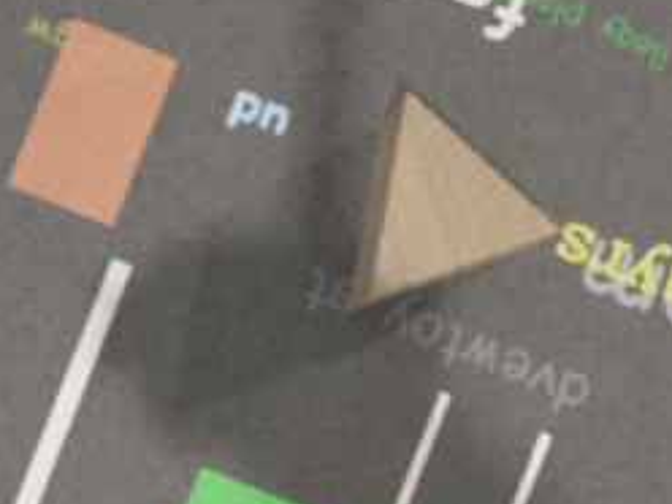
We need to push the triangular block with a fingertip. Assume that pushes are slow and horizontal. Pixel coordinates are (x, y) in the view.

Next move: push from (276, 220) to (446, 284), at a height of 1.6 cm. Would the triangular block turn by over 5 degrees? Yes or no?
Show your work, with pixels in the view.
In the view, it goes mostly right.
The center of mass is at (430, 218).
The push's line passes below the center of mass.
Pushing right, below the center of mass, turns it counterclockwise.
Answer: Yes
